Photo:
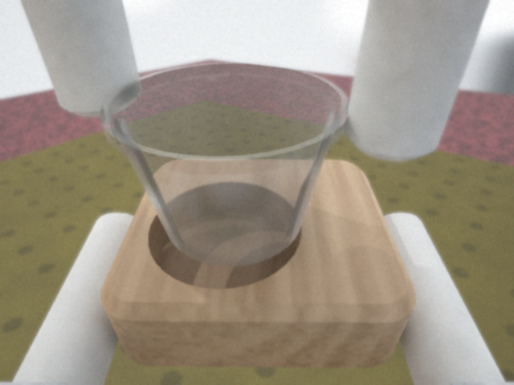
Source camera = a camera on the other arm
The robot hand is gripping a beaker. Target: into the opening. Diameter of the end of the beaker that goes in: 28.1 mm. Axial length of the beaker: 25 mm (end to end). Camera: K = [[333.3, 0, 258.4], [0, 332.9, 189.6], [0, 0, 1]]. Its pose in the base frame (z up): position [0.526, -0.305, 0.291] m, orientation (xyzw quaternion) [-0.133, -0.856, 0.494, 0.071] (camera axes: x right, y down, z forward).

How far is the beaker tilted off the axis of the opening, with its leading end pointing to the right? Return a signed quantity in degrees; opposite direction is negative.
0.0

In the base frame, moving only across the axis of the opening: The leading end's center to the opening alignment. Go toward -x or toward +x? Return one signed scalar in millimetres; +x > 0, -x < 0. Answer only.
2.0

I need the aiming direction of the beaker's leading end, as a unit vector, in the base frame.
[-0.03, -0.12, -0.99]

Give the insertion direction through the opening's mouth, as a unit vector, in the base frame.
[-0.03, -0.12, -0.99]

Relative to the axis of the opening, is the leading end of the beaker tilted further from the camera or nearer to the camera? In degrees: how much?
0.0°

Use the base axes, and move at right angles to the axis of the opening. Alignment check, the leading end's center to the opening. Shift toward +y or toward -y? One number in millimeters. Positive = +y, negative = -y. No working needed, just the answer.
-0.1
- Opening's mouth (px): (225, 225)
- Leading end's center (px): (234, 214)
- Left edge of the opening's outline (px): (148, 231)
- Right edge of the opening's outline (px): (299, 219)
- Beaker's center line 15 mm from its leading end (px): (230, 152)
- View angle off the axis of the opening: 47.0°
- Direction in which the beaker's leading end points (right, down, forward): [0.00, 0.80, 0.60]
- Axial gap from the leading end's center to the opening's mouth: 2.9 mm
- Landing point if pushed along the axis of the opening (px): (235, 224)
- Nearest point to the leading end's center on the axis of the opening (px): (225, 215)
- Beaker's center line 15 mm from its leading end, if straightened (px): (230, 152)
